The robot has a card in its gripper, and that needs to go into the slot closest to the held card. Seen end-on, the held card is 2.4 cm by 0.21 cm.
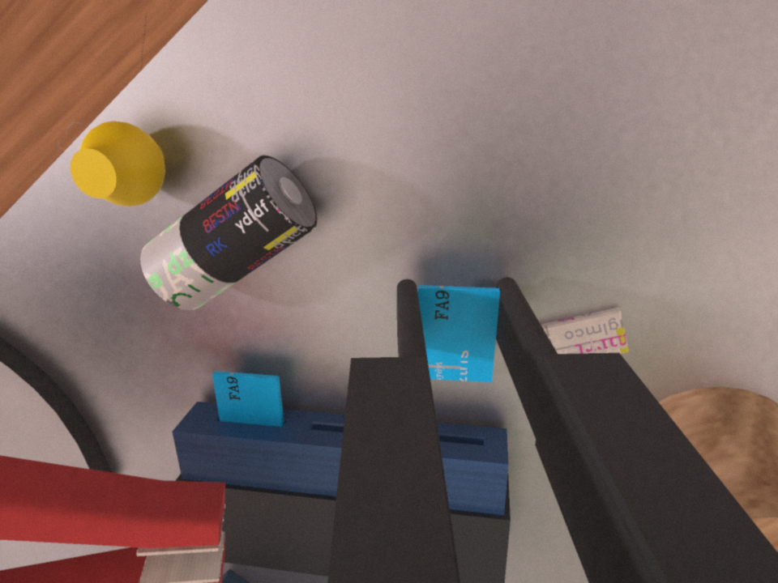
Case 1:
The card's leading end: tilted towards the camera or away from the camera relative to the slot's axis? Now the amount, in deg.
1° away
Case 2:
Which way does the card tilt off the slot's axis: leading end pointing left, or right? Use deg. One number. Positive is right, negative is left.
-1
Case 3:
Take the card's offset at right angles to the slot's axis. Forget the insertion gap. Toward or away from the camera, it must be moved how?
Away from the camera
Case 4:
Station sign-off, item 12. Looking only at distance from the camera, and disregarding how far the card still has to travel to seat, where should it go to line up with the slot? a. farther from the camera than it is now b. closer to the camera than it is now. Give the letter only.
a
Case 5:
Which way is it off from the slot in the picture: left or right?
Right
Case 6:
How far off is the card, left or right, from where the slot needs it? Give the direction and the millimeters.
1.7 mm right
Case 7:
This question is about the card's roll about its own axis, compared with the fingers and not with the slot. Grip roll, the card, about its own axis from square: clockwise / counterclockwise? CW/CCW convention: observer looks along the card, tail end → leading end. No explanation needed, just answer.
Clockwise
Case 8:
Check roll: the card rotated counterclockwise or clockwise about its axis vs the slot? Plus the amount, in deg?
4° counterclockwise
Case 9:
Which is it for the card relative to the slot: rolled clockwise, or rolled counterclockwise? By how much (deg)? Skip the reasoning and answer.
4° counterclockwise
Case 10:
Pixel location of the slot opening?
(446, 437)
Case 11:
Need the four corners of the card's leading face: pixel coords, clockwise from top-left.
(416, 375), (491, 379), (492, 382), (416, 378)
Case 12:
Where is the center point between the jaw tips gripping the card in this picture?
(455, 308)
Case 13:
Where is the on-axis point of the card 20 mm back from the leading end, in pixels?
(456, 323)
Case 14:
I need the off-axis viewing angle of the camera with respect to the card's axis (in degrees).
57
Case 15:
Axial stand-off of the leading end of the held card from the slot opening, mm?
26.1 mm
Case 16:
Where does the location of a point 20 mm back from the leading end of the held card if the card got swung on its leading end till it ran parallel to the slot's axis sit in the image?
(455, 323)
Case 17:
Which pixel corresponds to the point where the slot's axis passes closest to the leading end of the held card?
(448, 372)
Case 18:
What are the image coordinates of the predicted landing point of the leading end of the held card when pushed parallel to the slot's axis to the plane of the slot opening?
(451, 444)
